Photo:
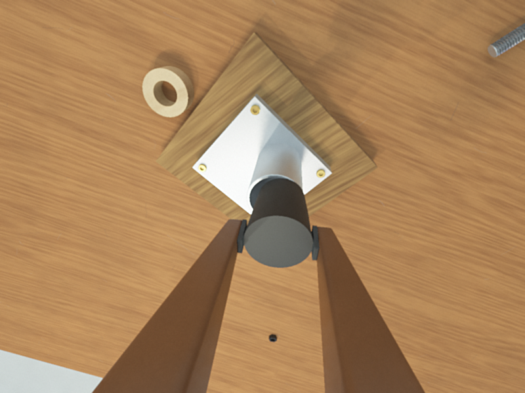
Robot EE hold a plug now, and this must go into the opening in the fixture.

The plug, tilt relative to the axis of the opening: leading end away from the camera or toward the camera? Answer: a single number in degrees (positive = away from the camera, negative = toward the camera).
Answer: 0.0

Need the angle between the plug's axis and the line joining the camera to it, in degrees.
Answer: 32.8 degrees

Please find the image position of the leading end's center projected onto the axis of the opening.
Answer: (274, 200)

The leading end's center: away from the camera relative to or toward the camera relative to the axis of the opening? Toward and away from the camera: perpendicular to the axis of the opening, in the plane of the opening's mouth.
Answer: Toward

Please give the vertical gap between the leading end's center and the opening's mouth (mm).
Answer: 0.2 mm

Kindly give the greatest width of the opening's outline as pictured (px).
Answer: 52 px

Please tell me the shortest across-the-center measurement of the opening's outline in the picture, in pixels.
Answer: 43 px

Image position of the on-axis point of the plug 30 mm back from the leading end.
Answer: (278, 234)

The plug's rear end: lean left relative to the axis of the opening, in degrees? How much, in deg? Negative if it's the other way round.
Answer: -0.1

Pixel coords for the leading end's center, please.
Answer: (281, 198)

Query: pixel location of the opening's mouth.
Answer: (274, 200)

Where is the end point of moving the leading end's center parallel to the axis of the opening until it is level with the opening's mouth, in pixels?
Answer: (281, 198)
